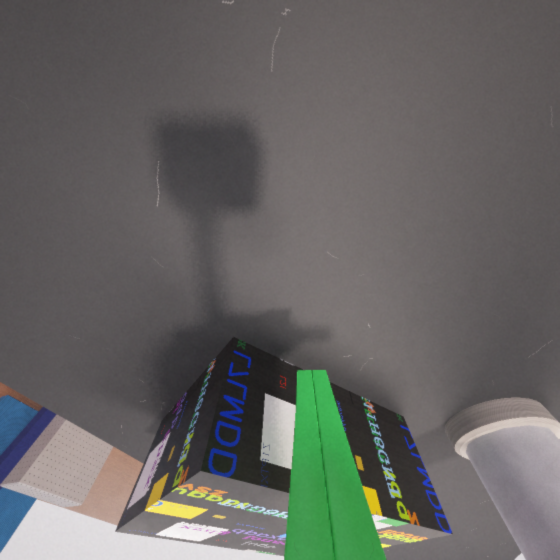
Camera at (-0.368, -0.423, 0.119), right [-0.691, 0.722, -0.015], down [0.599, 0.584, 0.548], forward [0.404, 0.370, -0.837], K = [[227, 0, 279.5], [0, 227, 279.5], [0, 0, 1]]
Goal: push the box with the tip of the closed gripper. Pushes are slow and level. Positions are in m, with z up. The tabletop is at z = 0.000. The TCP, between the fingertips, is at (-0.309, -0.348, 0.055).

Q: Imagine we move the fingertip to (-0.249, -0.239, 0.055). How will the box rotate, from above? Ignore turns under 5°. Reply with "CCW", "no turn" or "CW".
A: CW

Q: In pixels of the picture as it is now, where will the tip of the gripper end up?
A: (349, 473)

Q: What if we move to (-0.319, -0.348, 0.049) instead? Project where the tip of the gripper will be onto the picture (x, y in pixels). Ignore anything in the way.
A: (325, 355)

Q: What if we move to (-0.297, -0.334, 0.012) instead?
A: (304, 334)

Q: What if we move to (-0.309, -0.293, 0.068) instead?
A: (387, 446)
